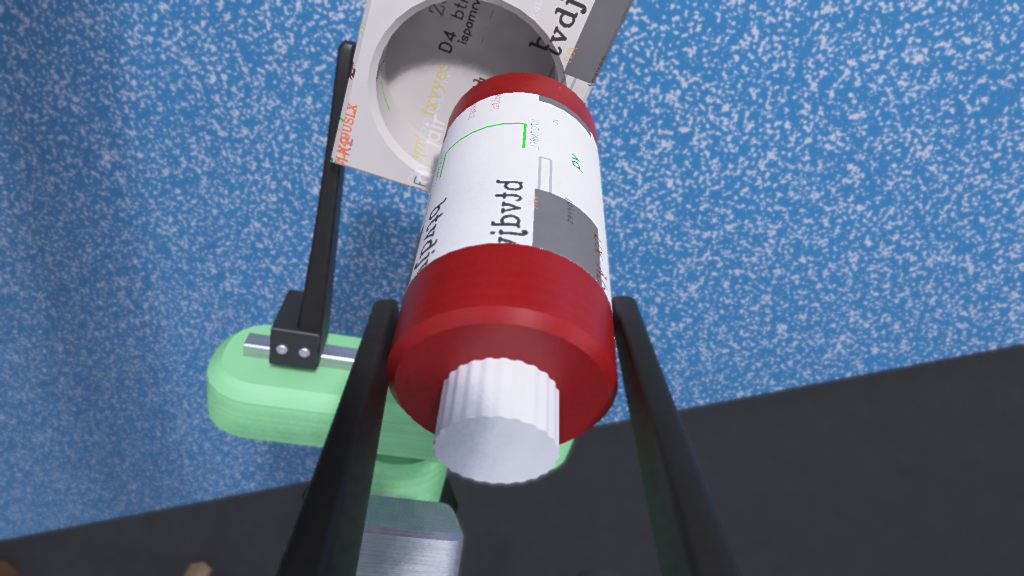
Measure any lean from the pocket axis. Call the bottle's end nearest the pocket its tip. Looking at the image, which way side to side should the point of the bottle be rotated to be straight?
Left

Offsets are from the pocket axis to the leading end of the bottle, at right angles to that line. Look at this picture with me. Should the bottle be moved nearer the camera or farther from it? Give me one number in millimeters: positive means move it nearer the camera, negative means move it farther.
+10.2 mm

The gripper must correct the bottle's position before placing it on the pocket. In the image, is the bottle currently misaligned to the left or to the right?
To the right

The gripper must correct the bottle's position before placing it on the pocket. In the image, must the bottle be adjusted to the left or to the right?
To the left

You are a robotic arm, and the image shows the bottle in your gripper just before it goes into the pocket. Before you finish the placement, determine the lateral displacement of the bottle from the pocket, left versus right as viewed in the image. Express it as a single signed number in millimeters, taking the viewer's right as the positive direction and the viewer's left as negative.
+15.7 mm

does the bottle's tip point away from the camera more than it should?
no
